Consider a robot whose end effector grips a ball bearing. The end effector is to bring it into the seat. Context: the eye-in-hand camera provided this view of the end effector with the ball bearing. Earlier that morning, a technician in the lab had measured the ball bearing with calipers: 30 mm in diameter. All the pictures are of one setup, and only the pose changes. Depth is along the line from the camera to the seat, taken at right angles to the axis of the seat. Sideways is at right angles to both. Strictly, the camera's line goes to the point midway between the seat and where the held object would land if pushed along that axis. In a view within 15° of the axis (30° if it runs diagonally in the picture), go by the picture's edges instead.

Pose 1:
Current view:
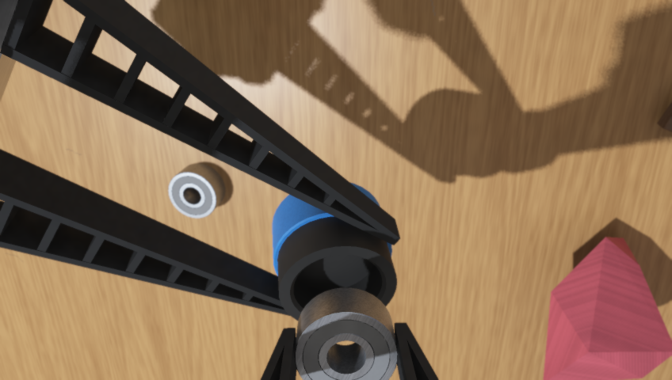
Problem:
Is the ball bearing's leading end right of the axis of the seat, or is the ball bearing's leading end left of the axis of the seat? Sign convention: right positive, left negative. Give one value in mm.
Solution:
0.0
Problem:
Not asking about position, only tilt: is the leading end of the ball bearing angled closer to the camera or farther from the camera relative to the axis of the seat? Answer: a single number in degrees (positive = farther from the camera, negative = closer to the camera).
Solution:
19
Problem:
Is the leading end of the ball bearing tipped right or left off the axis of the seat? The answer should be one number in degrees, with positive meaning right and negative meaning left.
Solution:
4
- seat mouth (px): (338, 289)

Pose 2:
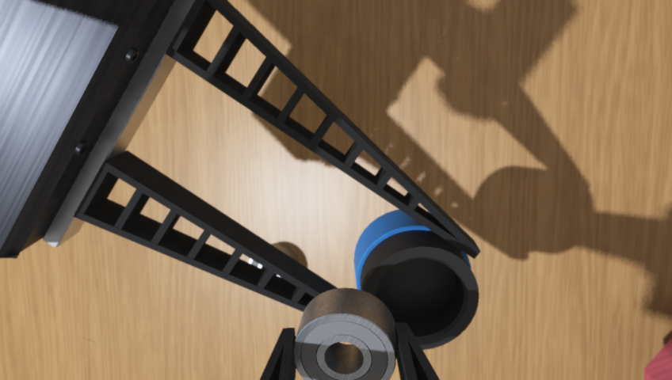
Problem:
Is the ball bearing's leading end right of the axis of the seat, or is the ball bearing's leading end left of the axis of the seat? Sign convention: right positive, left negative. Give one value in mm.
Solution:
-25.3
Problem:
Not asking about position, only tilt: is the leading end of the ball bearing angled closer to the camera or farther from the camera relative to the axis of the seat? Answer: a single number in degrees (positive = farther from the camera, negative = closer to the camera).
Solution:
-1
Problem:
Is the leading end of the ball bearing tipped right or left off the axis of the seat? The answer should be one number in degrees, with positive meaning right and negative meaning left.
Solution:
7
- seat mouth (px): (420, 300)

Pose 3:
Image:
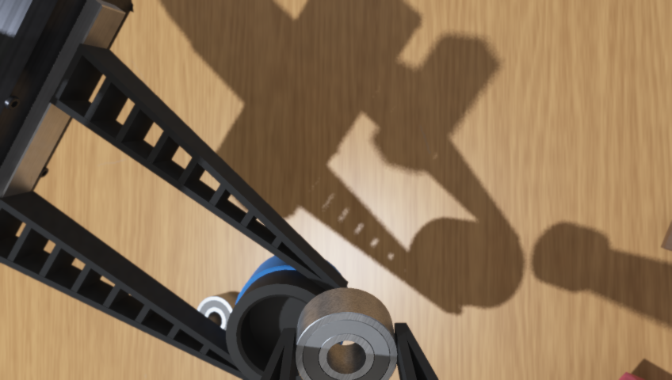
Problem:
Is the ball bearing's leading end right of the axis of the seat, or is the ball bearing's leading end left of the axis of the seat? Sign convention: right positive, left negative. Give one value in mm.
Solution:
18.9
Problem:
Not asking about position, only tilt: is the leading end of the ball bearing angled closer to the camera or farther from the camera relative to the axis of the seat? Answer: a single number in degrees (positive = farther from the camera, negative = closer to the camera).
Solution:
-7
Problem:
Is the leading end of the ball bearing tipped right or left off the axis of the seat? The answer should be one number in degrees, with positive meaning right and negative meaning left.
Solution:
-8
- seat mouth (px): (282, 339)

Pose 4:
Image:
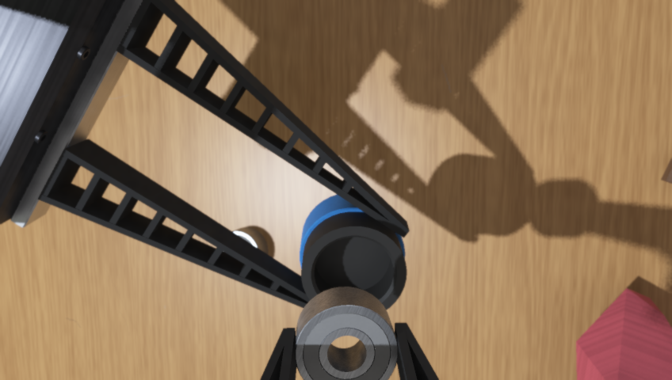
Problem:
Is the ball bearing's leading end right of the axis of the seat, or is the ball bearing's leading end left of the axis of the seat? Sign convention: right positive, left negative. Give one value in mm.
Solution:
-4.8
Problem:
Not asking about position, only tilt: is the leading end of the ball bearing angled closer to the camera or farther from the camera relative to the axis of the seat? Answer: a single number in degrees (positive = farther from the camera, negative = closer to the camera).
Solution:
7
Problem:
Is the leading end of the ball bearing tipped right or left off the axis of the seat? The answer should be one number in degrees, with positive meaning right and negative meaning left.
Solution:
-3
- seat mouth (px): (354, 275)

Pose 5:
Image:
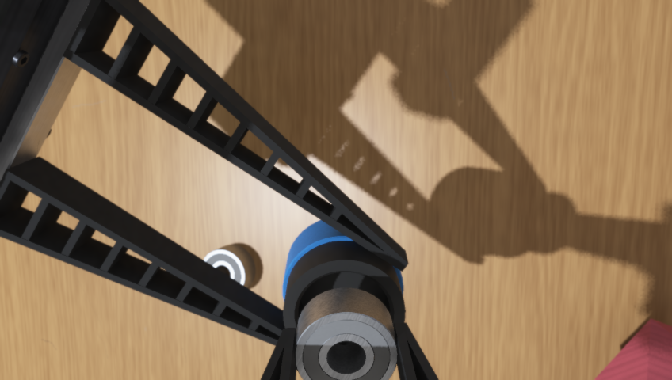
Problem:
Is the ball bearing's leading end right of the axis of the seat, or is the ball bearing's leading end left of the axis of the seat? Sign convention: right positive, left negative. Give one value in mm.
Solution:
0.0
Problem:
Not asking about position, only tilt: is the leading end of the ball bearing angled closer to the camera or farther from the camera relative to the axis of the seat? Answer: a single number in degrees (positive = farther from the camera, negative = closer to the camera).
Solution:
0
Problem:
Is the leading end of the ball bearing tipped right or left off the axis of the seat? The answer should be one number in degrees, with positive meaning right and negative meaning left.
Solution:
0
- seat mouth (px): (344, 315)

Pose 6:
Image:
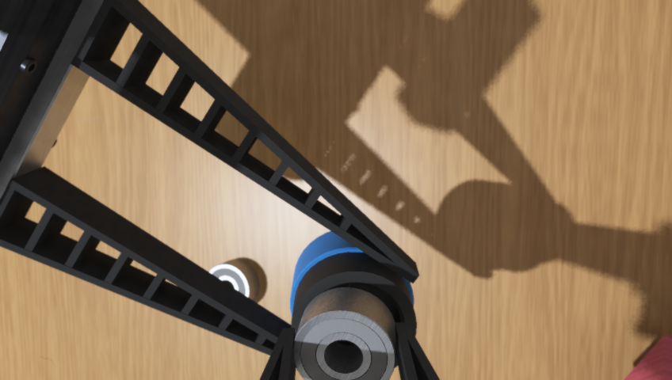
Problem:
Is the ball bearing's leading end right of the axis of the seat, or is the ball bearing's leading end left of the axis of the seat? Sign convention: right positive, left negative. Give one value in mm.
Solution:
-1.9
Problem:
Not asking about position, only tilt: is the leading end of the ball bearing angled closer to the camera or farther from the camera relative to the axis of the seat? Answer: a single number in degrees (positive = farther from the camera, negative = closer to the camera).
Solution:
0
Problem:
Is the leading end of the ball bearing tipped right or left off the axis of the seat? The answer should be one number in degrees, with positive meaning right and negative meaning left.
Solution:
7
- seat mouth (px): (353, 328)

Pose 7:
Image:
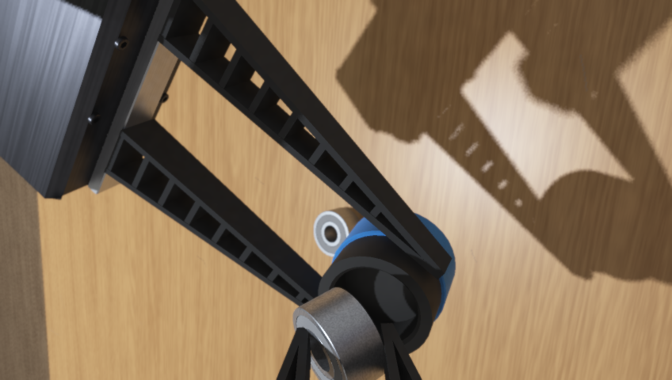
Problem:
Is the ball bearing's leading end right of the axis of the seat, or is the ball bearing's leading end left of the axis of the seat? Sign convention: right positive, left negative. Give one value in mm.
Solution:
-1.2
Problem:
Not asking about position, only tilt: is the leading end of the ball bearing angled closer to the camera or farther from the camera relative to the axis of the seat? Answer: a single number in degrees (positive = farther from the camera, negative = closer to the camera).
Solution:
-22
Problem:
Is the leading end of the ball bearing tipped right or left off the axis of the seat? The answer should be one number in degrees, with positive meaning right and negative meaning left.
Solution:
27
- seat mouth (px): (372, 308)

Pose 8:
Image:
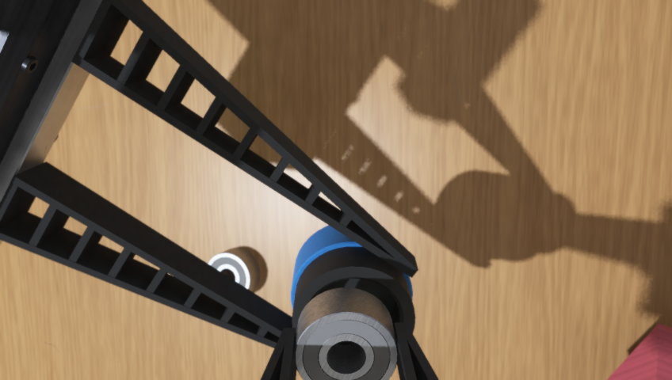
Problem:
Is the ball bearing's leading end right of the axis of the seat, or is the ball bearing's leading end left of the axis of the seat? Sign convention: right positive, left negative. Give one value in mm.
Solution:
-3.0
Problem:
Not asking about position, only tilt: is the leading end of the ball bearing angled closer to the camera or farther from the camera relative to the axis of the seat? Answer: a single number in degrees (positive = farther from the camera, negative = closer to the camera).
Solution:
0
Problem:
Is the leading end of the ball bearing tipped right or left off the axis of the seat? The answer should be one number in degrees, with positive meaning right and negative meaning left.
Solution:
0
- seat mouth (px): (353, 321)
